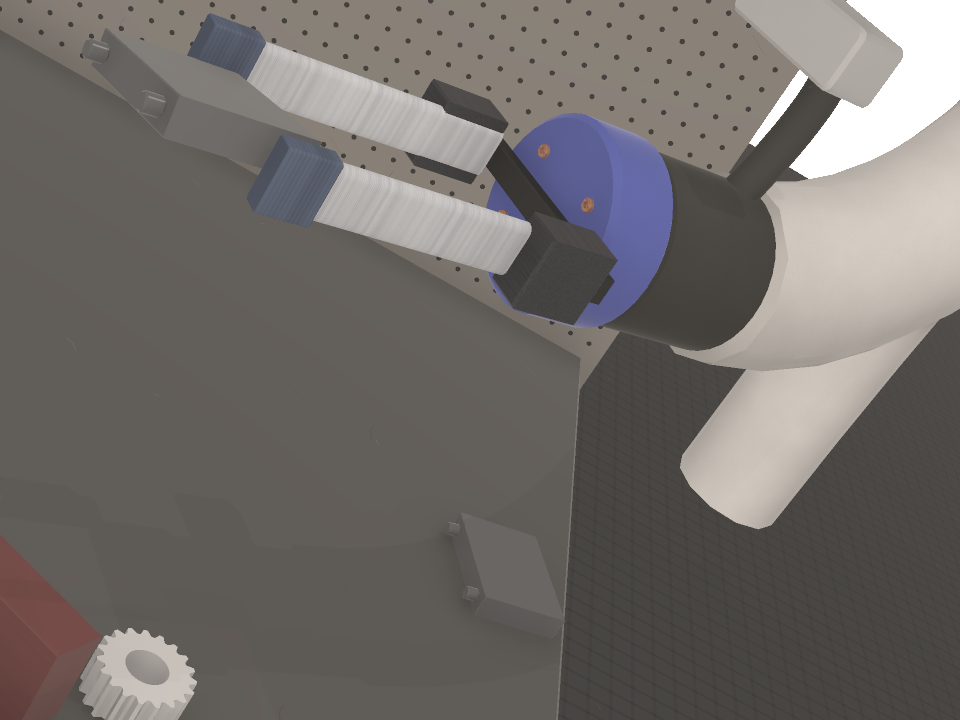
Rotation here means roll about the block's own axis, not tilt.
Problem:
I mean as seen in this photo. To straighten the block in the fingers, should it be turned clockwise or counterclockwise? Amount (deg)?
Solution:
clockwise, 12°
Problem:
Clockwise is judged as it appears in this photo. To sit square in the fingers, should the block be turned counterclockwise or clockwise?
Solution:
clockwise
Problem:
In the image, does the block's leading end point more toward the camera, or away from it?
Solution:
toward
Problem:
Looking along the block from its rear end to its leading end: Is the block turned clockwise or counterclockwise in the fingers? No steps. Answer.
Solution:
clockwise
